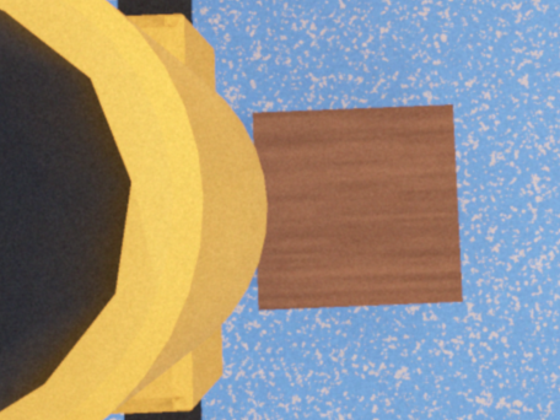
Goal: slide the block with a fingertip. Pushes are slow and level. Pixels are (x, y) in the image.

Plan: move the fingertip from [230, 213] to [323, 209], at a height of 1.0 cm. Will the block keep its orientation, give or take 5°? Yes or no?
Yes
